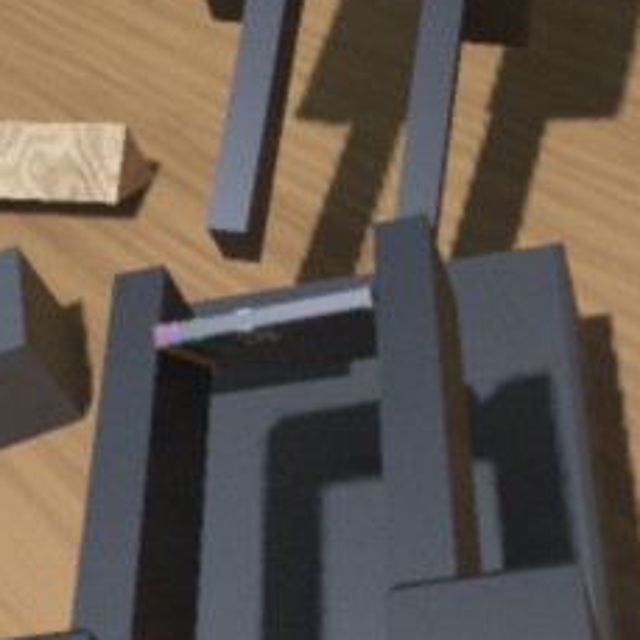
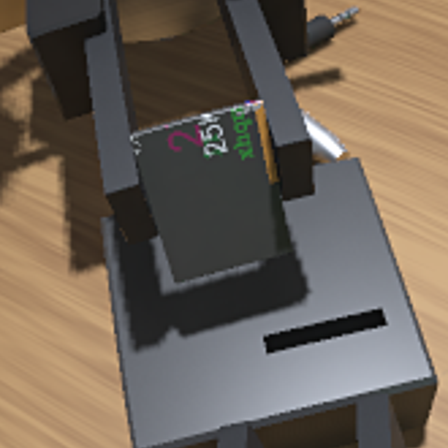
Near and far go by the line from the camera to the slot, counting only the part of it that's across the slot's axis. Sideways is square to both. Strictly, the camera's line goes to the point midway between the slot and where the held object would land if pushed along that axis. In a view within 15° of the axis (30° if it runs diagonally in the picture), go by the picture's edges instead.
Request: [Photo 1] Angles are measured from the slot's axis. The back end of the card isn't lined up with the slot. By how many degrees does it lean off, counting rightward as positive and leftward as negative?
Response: -10°

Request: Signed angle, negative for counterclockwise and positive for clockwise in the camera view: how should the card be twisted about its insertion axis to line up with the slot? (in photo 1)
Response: 2°

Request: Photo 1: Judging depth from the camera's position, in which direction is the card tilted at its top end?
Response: Toward the camera's position

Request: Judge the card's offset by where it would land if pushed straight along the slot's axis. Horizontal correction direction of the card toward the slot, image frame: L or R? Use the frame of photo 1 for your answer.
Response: L

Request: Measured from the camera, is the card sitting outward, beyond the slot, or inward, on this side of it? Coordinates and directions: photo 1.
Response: Inward
